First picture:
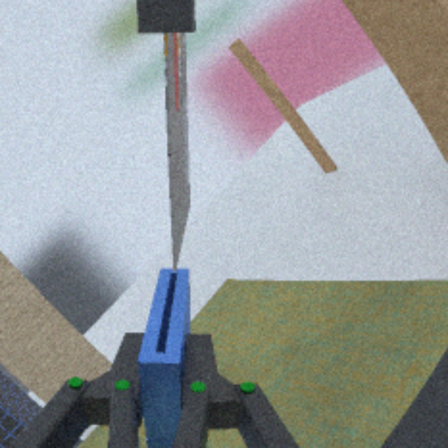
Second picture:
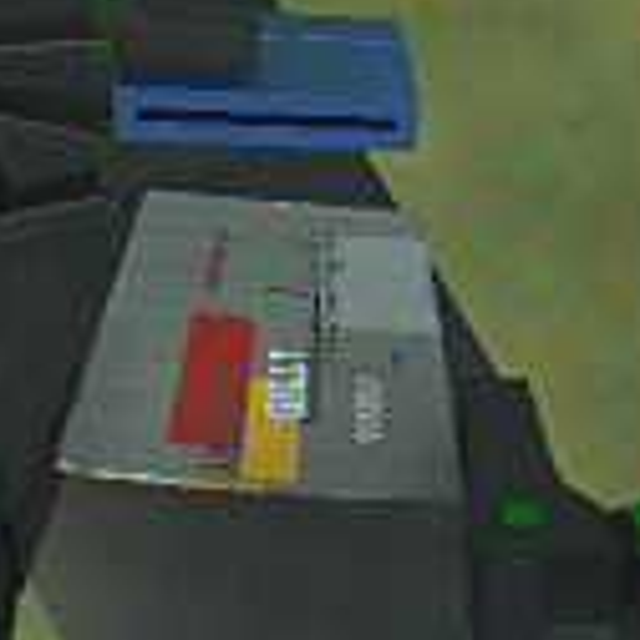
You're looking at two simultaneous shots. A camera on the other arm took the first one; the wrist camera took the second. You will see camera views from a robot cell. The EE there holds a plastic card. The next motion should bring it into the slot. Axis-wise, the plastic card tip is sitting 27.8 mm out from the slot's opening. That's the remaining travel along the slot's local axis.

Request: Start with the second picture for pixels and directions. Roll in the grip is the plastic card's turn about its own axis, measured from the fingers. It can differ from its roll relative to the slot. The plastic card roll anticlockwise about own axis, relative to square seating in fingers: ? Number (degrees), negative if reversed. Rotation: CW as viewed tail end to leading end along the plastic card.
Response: -3
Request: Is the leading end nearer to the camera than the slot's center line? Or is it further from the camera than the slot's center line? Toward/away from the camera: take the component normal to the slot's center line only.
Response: further
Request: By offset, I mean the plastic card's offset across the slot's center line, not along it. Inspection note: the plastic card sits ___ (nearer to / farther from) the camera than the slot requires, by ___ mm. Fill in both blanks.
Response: Farther from, 6 mm
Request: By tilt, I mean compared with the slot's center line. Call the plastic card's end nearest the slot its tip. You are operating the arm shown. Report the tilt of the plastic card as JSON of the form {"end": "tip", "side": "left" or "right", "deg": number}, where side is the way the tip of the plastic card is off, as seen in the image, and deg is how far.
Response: {"end": "tip", "side": "right", "deg": 3}
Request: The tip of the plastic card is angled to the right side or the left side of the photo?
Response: It is angled to the right side.
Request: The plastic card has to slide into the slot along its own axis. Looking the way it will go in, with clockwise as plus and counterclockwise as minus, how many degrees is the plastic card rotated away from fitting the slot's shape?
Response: +2°
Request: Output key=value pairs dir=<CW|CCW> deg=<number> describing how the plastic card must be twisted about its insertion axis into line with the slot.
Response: dir=CCW deg=2
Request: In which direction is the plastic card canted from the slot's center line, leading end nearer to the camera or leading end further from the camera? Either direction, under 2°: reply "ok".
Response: ok
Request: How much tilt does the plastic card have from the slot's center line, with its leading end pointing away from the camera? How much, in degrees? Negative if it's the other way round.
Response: 1
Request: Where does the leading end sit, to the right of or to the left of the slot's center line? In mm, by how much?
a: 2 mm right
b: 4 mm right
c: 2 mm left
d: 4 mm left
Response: b
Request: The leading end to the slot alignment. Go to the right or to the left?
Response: left
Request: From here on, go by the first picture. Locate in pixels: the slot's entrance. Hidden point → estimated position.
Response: (168, 307)
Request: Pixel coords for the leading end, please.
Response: (183, 232)
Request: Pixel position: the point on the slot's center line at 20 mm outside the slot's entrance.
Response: (166, 257)
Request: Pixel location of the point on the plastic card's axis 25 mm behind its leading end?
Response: (180, 163)
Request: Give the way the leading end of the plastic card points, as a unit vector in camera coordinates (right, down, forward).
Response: [0.02, 0.94, 0.33]
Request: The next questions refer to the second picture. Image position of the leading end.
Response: (284, 203)
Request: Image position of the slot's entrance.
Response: (266, 119)
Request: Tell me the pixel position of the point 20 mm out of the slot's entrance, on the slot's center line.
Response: (265, 159)
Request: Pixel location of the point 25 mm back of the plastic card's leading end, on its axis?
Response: (278, 266)
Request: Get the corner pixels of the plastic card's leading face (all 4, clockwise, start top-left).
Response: (154, 189), (415, 211), (414, 215), (154, 193)
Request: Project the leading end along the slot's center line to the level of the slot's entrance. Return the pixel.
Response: (283, 144)
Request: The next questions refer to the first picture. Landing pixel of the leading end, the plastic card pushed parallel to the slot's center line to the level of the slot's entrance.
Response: (184, 302)
